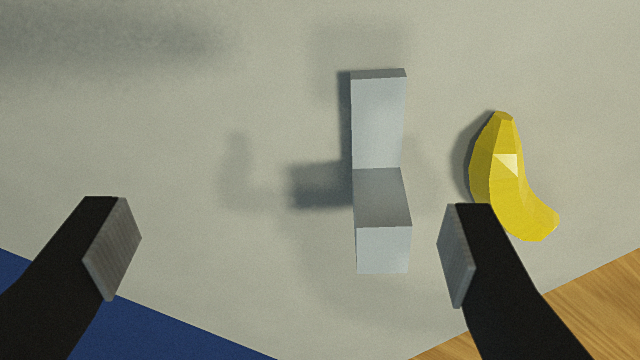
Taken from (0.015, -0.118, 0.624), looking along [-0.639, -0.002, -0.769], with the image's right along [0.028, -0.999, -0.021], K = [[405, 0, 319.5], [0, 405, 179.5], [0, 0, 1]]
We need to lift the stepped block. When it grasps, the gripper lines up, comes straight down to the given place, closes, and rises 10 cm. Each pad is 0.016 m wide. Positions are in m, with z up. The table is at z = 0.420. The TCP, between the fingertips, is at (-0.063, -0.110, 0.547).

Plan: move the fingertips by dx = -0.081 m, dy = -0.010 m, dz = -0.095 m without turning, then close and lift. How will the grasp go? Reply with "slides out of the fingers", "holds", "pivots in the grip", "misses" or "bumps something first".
bumps something first

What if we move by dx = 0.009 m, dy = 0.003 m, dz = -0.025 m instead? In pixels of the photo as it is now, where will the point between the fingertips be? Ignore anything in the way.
(282, 141)

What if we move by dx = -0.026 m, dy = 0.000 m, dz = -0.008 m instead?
(291, 260)

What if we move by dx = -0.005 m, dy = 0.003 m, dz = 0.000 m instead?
(278, 234)

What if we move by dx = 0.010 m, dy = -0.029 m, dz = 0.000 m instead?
(402, 196)

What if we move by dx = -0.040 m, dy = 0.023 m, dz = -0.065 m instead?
(249, 178)

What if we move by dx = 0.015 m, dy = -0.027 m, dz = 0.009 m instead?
(400, 208)

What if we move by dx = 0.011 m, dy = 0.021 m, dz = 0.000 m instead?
(205, 187)

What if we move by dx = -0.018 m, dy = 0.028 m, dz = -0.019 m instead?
(209, 216)
